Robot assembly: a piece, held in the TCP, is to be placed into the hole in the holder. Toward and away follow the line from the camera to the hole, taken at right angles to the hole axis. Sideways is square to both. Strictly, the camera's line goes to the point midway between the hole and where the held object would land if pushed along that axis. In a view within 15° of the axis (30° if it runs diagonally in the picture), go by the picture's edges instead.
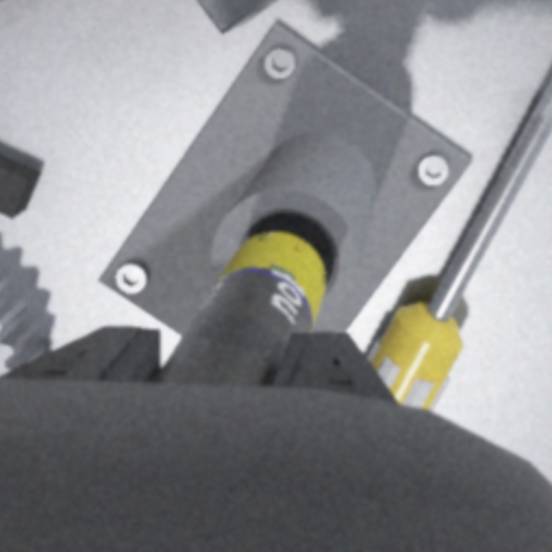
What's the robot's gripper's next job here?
It's lined up and straight, so push it straight in.
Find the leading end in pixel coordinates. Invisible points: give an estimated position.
(276, 279)
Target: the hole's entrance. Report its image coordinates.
(285, 261)
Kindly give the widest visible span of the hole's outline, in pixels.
98
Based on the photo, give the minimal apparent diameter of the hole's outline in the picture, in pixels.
92
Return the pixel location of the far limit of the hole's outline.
(265, 303)
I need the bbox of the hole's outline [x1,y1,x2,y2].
[236, 214, 333, 307]
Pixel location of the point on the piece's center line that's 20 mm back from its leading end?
(250, 335)
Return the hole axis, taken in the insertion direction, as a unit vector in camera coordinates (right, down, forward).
[0.02, -0.16, 0.99]
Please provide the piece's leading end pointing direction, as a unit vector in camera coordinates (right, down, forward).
[0.02, -0.15, 0.99]
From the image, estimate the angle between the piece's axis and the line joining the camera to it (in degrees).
22
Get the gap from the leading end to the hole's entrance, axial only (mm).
7.9
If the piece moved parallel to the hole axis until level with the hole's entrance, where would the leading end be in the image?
(285, 260)
